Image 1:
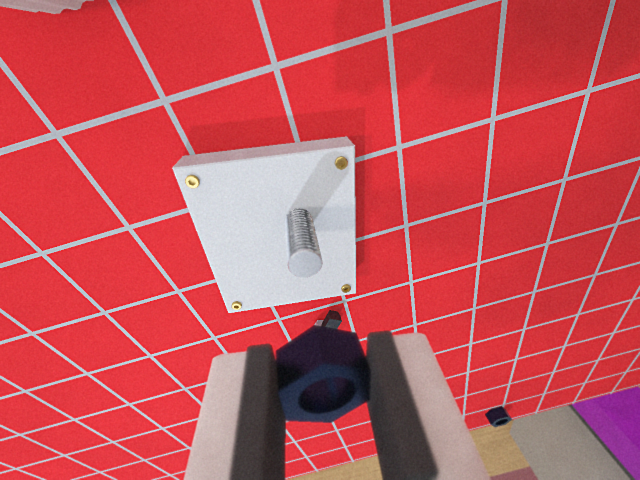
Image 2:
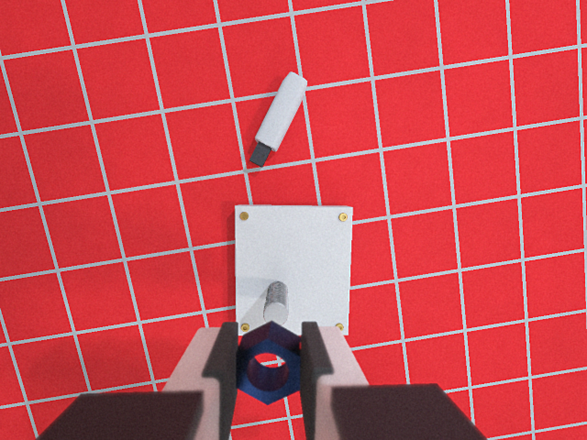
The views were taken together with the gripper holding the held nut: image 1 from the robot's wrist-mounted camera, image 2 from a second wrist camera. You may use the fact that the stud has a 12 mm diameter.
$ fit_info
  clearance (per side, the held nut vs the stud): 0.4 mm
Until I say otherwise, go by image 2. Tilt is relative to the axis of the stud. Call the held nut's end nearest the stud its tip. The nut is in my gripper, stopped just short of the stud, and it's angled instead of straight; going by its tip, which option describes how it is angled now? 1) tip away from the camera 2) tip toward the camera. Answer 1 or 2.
2
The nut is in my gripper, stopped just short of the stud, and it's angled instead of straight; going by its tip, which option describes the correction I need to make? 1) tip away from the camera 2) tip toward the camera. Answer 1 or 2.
1
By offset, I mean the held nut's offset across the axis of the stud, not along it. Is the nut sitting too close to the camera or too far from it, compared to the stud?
Too close
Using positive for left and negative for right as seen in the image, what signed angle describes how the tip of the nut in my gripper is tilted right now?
-4°
